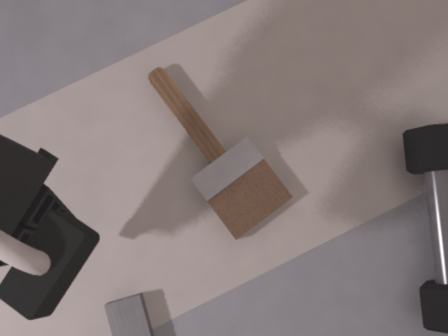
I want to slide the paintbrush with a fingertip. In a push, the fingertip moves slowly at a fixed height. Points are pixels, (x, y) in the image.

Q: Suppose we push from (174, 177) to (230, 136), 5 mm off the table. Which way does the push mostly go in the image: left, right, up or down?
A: right

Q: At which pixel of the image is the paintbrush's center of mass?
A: (222, 163)

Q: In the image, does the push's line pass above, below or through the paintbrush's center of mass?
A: Above it

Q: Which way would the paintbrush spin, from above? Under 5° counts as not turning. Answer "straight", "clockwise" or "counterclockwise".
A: clockwise
